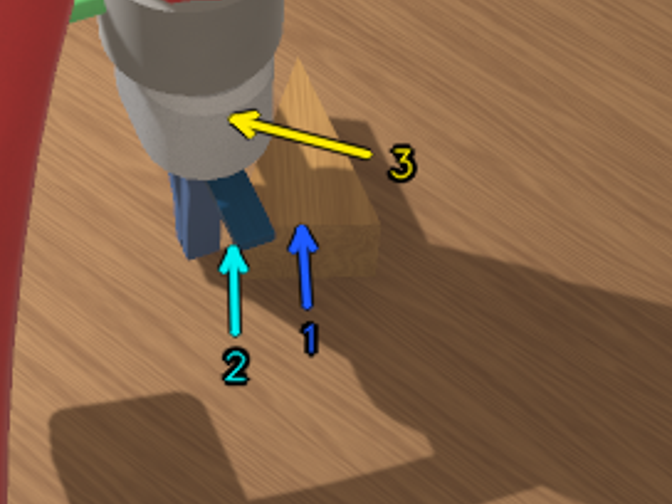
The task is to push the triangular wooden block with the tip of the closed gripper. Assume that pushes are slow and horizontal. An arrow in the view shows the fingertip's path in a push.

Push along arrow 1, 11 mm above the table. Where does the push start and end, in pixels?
From (307, 305) to (301, 229)

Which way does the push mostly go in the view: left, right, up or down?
up

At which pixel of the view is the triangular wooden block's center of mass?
(302, 194)

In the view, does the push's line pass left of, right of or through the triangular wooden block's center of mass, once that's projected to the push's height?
Through it

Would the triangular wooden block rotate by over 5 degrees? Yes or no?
No
